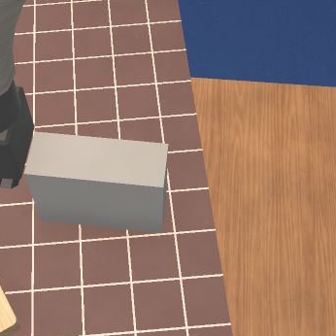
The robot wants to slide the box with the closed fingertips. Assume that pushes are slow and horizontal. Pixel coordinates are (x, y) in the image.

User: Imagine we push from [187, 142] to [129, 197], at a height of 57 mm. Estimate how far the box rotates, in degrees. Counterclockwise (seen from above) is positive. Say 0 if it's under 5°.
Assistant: -37
